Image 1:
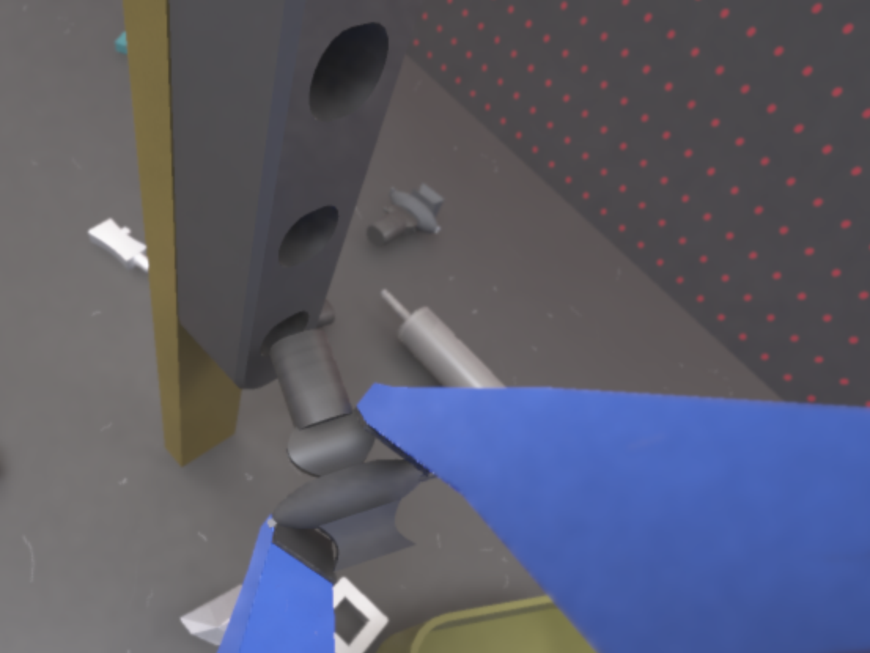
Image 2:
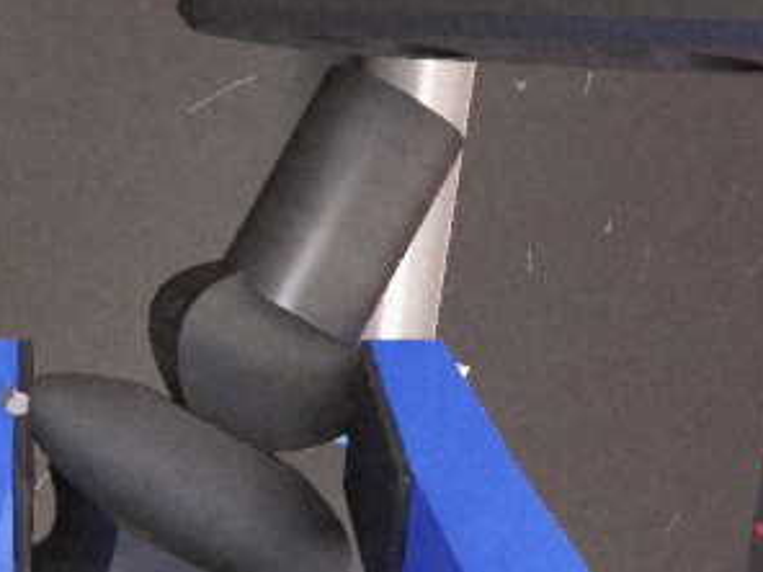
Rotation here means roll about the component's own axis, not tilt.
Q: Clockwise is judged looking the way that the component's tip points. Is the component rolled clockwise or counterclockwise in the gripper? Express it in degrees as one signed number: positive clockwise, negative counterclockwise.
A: 24
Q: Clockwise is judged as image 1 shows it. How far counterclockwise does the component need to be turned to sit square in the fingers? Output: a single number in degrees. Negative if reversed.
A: 24
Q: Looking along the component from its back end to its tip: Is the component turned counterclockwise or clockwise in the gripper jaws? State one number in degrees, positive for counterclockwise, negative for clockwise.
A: -24
